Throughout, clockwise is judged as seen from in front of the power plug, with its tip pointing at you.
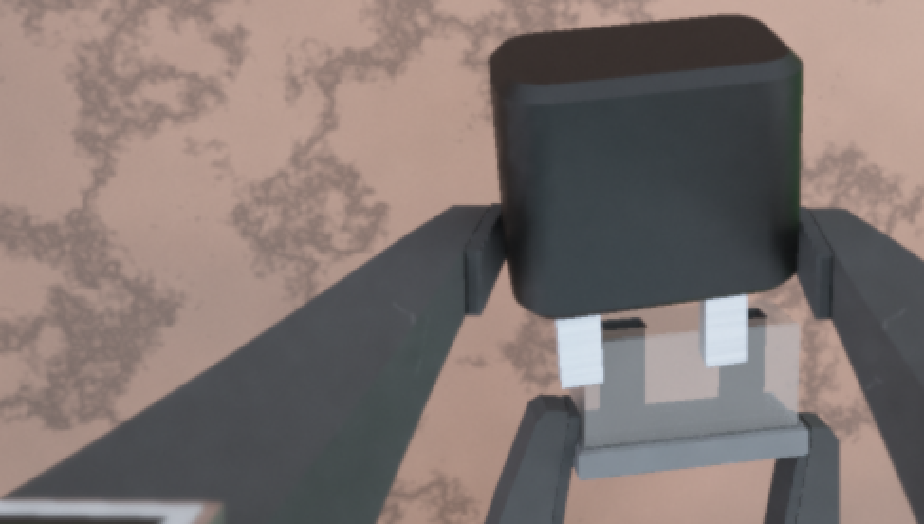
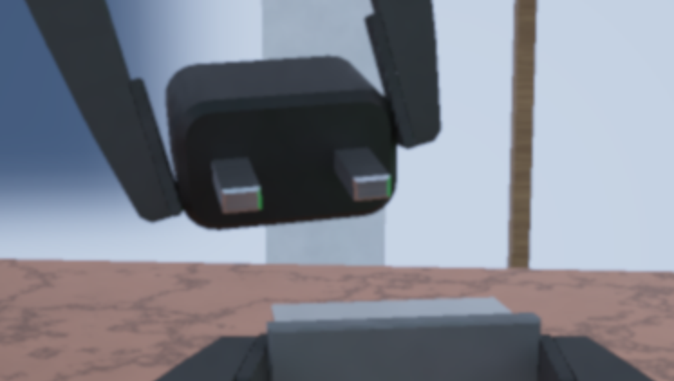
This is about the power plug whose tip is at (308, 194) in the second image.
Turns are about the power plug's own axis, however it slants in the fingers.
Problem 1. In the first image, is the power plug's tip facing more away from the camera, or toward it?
Away

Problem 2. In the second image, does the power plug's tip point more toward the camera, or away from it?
Toward

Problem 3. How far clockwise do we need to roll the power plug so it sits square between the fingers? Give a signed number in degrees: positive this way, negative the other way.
-12
